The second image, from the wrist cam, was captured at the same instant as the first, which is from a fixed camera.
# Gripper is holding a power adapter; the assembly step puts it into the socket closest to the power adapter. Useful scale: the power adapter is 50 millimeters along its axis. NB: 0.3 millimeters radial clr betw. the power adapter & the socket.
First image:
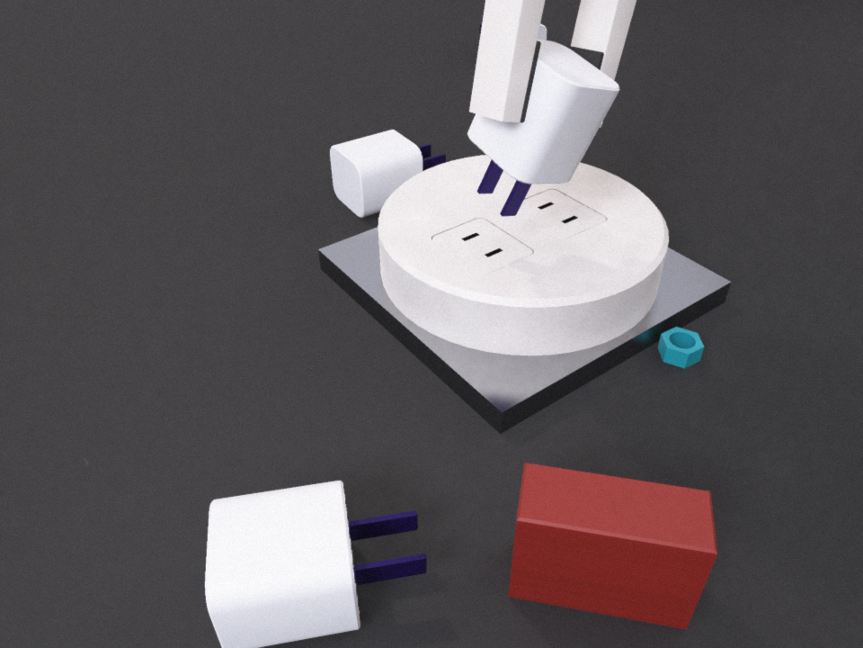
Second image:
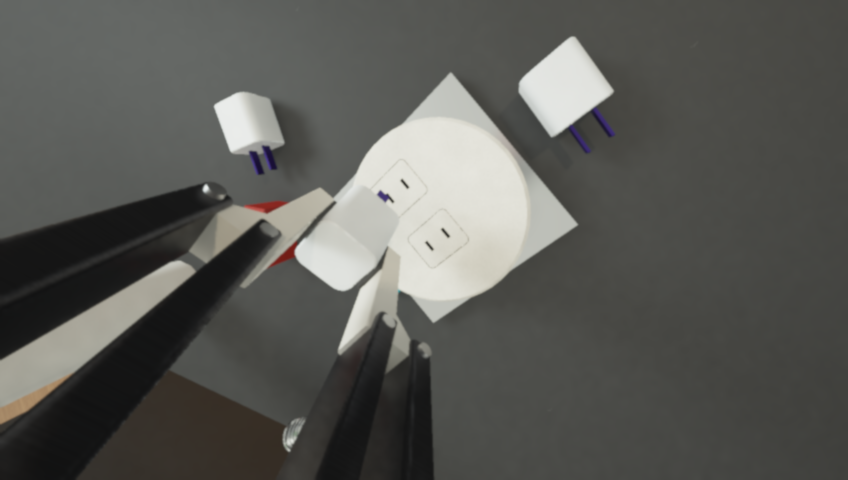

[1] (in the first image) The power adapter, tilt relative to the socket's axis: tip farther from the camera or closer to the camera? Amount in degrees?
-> closer, 3°
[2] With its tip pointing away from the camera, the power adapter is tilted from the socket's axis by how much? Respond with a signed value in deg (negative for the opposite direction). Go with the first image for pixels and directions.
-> -3
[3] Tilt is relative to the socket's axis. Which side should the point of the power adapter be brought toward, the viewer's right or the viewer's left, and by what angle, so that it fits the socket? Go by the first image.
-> The viewer's right, 21°
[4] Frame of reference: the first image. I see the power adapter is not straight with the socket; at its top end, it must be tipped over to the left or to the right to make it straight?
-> It must be tipped to the left.
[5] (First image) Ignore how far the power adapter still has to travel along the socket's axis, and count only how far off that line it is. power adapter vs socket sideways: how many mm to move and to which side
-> 4 mm, left
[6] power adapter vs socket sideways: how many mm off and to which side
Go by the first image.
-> 4 mm, right
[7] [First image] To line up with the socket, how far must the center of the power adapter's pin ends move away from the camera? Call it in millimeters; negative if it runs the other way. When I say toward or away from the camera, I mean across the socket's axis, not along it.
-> +4
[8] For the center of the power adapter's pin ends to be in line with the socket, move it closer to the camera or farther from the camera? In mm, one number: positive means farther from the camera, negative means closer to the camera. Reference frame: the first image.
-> +4
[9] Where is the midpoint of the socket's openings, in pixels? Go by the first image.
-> x=482, y=244
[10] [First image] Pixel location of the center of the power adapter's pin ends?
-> x=495, y=204
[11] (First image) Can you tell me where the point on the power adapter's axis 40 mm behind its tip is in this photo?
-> x=550, y=92
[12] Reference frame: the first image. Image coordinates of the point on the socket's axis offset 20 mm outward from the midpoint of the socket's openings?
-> x=484, y=193
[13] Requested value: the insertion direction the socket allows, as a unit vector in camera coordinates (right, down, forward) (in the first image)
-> [0.01, 0.78, 0.63]
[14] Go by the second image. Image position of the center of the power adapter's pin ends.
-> x=377, y=201
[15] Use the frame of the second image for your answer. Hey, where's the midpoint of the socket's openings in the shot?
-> x=397, y=191
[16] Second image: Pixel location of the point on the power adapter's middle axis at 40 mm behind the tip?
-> x=344, y=245
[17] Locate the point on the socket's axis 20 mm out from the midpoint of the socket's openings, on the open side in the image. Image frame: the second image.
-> x=382, y=194
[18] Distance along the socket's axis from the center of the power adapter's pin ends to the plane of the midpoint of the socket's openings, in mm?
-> 18 mm
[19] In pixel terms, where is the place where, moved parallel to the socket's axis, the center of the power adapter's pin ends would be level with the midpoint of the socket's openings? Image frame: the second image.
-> x=390, y=197
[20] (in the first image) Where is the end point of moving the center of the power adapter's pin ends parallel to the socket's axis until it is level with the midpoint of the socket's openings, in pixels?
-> x=493, y=251
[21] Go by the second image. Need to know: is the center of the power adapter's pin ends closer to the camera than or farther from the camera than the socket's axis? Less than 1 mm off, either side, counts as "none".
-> farther
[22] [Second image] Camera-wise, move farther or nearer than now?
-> Nearer
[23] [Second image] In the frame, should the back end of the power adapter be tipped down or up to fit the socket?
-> up
